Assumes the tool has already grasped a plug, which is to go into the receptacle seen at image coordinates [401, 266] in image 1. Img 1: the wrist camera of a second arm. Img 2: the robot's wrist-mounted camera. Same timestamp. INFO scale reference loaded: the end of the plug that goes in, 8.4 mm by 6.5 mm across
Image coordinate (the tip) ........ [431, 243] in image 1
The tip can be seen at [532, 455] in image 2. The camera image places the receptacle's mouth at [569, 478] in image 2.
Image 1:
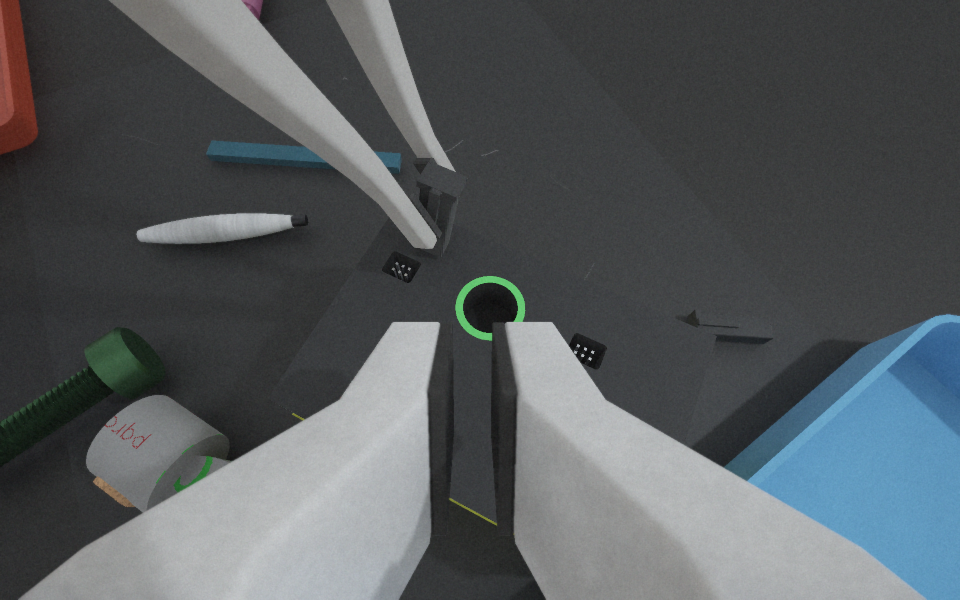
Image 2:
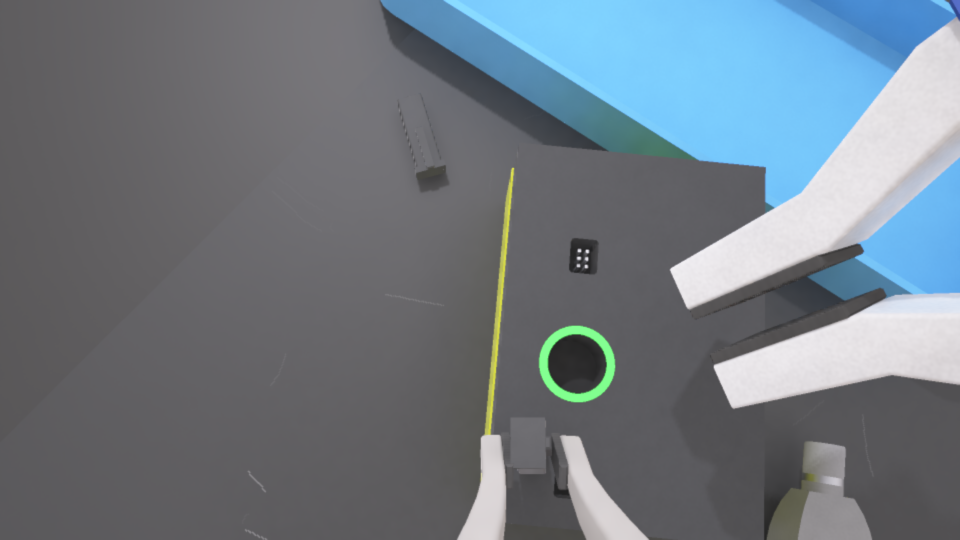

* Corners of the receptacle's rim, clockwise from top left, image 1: [393, 250], [422, 263], [409, 284], [380, 270]
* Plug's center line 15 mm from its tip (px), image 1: [437, 210]
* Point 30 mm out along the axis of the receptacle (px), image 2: [592, 489]
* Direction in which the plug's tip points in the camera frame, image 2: [0.10, 0.34, 0.93]
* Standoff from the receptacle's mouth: 1 mm
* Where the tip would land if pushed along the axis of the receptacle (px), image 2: [531, 455]
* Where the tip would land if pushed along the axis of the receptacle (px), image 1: [431, 246]

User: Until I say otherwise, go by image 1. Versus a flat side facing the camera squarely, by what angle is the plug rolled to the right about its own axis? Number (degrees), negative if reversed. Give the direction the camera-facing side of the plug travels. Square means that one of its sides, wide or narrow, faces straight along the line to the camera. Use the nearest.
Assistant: -16

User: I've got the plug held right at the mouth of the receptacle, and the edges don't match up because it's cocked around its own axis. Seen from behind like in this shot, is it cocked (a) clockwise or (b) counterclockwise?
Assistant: b

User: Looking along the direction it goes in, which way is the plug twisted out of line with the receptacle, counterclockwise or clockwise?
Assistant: It's twisted 5° counterclockwise out of line.

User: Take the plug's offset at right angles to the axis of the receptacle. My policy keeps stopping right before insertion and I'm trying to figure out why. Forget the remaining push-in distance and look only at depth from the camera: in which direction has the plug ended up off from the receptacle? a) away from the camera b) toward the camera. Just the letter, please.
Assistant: a

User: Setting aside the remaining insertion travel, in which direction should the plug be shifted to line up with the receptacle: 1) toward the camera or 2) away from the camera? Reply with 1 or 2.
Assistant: 1

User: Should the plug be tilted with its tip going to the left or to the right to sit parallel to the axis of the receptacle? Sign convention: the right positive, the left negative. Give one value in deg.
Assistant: 10

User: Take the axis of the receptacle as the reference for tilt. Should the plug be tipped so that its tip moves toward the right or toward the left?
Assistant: Its tip should move toward the right.

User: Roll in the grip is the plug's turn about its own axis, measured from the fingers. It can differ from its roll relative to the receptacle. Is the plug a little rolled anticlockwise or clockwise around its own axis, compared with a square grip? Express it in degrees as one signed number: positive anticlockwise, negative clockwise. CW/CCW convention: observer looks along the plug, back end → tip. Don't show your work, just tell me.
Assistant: 0

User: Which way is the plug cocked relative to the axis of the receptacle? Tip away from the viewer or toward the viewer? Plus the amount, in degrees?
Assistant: Toward, 2°

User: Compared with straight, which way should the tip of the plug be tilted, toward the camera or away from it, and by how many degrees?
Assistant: Away from the camera, 2°

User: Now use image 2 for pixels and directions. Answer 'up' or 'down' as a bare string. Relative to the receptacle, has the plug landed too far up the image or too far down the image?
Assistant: up

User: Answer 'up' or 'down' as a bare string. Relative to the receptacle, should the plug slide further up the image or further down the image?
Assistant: down
